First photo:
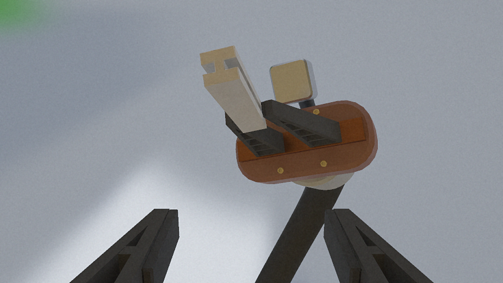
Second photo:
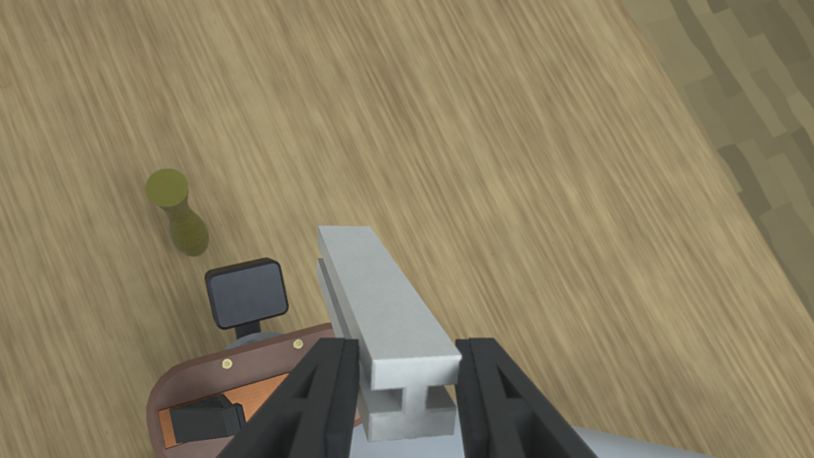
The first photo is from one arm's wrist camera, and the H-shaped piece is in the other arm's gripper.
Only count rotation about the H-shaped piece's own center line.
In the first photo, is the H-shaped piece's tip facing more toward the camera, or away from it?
toward

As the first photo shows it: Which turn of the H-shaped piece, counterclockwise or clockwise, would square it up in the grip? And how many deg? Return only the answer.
4° clockwise

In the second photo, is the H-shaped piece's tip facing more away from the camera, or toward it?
away

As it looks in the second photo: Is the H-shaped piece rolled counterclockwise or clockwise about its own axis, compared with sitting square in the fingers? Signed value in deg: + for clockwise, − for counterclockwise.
+4

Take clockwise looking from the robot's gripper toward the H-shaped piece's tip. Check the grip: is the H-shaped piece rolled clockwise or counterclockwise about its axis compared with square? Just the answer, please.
clockwise
